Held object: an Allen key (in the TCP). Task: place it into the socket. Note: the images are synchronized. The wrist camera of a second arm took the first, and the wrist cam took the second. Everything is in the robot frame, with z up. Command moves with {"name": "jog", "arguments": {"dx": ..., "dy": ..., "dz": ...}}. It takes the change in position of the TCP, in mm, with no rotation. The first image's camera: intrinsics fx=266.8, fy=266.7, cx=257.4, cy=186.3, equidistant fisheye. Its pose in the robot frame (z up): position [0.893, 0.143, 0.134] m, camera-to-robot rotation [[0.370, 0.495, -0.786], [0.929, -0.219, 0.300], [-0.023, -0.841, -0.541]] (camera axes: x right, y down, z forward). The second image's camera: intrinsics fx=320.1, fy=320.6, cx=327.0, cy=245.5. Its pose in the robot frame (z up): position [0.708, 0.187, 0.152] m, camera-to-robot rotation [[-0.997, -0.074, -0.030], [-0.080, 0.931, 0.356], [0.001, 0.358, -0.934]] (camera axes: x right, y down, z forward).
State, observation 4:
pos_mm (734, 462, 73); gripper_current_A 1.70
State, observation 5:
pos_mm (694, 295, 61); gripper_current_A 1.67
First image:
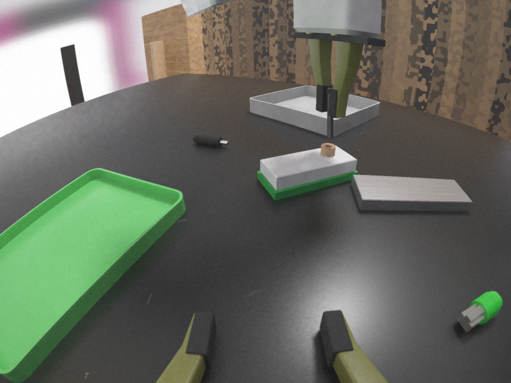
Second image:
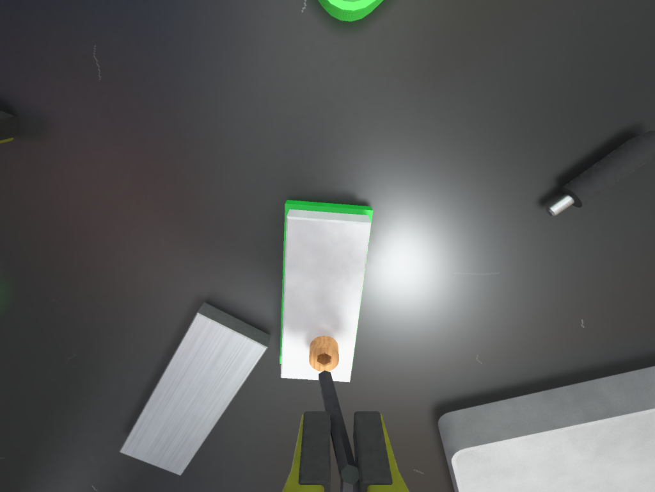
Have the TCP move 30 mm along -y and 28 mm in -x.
{"name": "jog", "arguments": {"dx": -28, "dy": -30, "dz": 0}}
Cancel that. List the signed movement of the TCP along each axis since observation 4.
(-40, -167, -12)
